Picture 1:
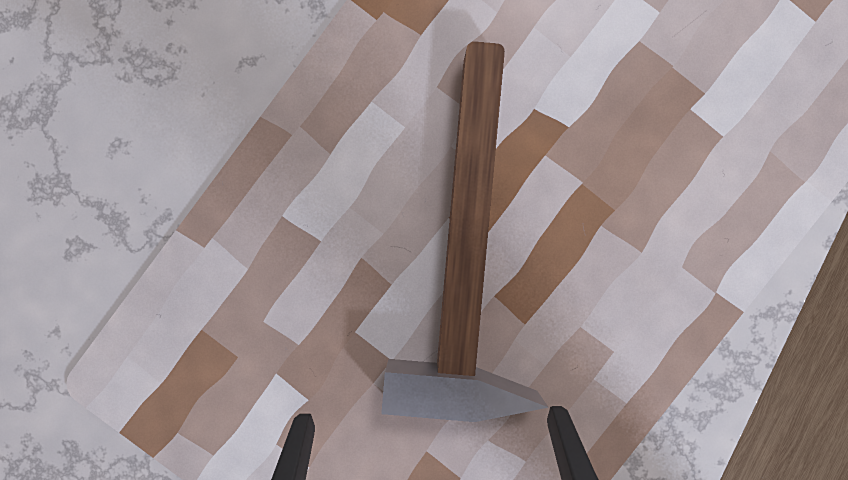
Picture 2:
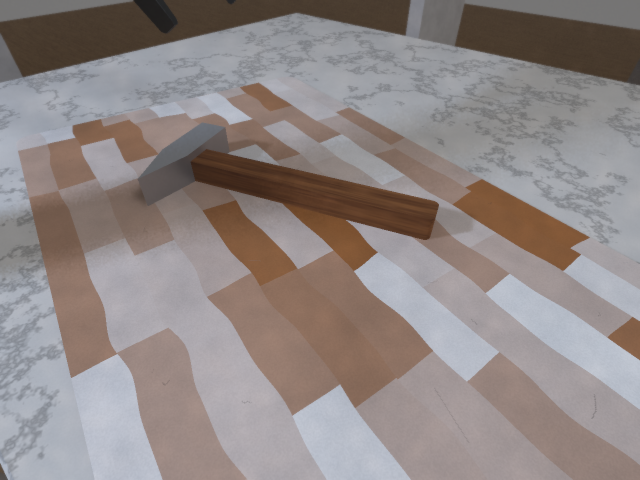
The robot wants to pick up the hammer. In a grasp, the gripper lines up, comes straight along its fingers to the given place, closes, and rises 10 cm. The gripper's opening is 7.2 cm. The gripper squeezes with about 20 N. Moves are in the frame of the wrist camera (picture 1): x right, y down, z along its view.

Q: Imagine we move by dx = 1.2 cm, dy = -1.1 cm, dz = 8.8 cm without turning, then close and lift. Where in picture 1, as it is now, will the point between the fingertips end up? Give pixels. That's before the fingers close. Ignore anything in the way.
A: (450, 322)

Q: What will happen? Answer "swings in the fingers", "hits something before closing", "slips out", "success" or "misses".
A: success
